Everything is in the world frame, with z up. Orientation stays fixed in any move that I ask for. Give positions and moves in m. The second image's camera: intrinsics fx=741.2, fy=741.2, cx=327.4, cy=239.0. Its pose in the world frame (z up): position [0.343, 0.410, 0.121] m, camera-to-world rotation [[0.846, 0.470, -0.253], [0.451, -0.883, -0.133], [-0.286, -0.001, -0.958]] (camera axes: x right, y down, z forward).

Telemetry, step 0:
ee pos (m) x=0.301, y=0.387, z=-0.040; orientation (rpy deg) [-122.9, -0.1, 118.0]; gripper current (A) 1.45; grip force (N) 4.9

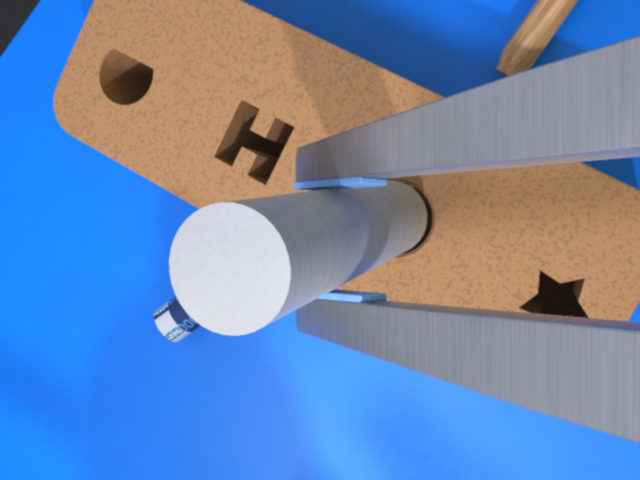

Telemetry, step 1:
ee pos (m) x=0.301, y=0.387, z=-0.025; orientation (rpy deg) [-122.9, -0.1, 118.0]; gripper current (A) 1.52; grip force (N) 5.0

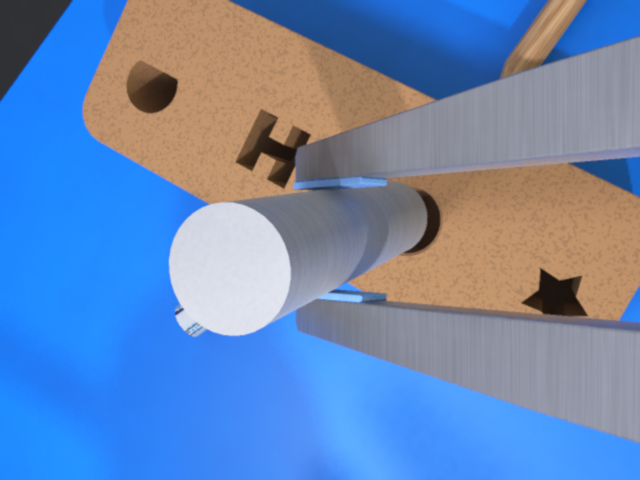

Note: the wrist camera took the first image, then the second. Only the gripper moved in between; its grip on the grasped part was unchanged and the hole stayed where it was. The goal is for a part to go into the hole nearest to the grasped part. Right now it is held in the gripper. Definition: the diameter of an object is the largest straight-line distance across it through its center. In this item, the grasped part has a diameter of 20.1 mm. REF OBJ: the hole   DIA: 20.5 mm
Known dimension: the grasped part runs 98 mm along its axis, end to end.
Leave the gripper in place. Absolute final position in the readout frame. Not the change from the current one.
x=0.301, y=0.387, z=-0.025

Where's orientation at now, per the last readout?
[-122.9, -0.1, 118.0]
